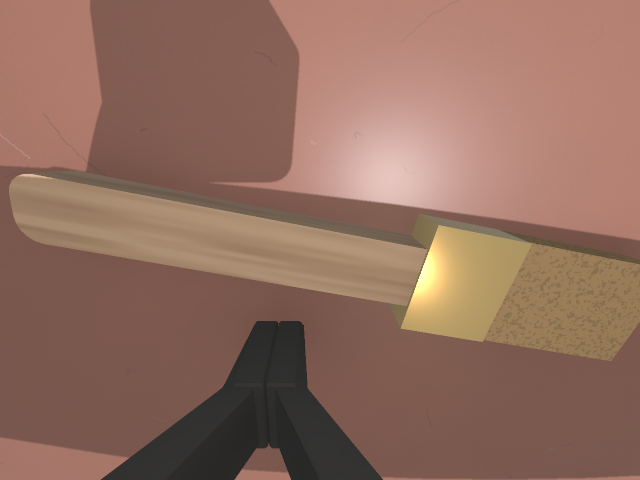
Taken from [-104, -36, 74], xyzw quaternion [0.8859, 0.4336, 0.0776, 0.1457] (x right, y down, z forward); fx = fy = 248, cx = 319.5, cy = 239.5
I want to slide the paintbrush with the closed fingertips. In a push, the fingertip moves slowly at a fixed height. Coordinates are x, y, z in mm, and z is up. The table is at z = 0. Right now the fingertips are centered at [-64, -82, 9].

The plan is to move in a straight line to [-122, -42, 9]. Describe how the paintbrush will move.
It slides, and turns clockwise by about 30° (seen from above).
